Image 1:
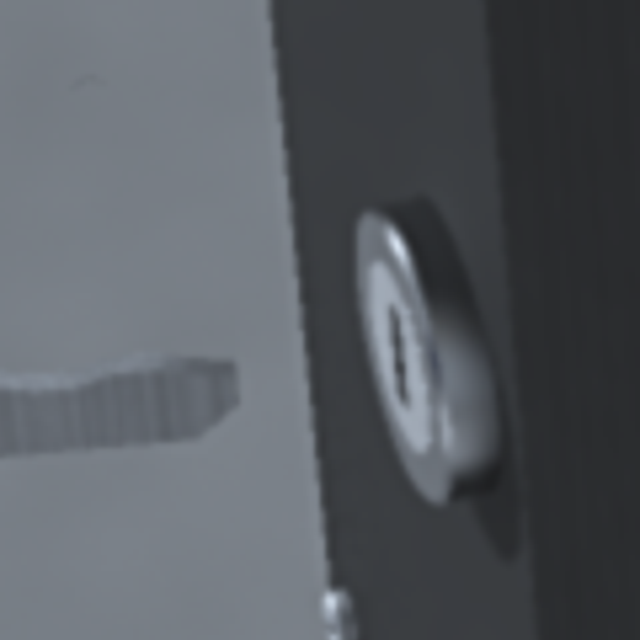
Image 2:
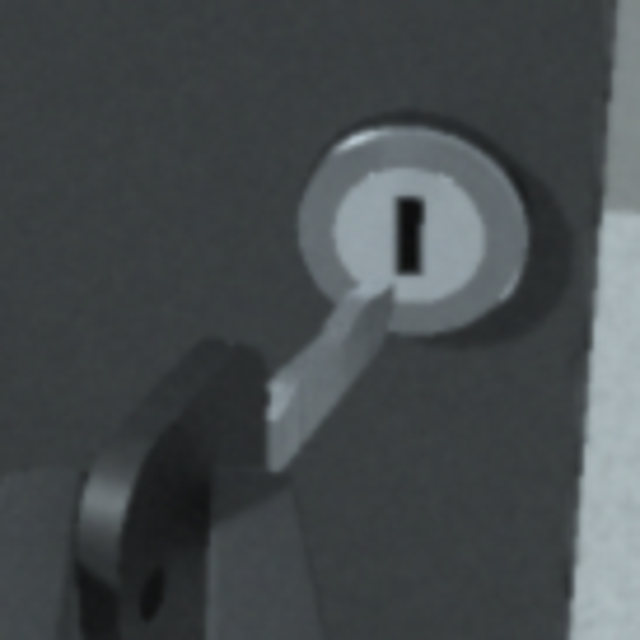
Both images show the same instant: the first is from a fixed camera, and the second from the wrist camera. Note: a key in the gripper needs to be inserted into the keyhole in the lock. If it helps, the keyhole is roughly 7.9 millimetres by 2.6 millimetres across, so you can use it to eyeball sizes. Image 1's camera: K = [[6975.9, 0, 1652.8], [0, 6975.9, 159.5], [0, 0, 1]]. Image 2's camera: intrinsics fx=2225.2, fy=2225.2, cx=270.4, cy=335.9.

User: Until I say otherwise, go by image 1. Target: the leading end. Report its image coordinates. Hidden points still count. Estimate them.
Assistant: x=237, y=382

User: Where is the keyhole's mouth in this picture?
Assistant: x=399, y=357

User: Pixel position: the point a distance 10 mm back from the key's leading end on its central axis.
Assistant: x=87, y=395

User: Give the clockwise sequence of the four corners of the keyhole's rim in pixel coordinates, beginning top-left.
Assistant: x=389, y=299, x=400, y=319, x=409, y=414, x=398, y=395

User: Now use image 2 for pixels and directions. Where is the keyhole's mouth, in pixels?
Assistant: x=409, y=236

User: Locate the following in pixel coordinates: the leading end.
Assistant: x=383, y=291

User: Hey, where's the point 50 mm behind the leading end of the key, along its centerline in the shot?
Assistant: x=104, y=623

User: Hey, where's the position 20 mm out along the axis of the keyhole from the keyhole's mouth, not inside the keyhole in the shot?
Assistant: x=377, y=350

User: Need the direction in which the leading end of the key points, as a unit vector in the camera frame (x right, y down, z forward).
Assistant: [0.41, -0.46, 0.78]

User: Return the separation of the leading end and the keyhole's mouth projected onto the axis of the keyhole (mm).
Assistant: 11.1 mm

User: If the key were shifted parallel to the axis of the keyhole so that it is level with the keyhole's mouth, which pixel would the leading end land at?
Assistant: x=400, y=230

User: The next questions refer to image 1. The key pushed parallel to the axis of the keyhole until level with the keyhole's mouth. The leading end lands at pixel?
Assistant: x=395, y=345

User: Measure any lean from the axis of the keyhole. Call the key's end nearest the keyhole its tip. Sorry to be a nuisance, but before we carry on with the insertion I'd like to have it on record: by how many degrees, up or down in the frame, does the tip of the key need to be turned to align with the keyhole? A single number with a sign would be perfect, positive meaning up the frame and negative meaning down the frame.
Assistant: +8°

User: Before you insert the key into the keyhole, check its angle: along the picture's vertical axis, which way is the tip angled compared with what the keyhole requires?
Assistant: Down

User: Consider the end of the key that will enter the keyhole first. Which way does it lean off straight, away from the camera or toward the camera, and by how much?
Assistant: Toward the camera, 11°

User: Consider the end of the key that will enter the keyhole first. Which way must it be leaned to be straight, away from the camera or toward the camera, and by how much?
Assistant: Away from the camera, 11°

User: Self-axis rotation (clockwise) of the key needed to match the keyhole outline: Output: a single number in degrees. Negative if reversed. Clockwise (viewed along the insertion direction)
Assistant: -1

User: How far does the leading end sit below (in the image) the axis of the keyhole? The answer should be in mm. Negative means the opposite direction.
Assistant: -0.9

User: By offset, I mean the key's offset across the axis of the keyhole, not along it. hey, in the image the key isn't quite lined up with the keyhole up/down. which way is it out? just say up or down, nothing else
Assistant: up
